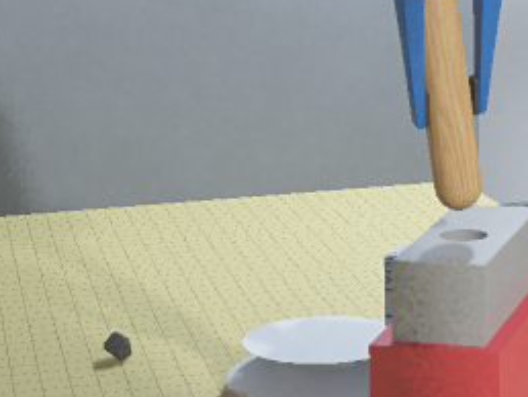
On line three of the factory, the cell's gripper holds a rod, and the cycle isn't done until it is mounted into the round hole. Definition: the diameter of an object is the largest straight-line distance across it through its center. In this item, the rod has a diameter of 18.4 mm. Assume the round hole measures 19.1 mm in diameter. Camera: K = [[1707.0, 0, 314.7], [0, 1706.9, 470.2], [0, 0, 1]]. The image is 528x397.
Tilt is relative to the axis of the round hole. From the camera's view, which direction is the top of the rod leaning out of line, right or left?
Left

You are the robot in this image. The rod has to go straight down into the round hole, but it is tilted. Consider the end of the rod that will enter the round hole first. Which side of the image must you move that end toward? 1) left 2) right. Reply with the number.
1

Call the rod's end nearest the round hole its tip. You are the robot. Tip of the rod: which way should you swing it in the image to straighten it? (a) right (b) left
b
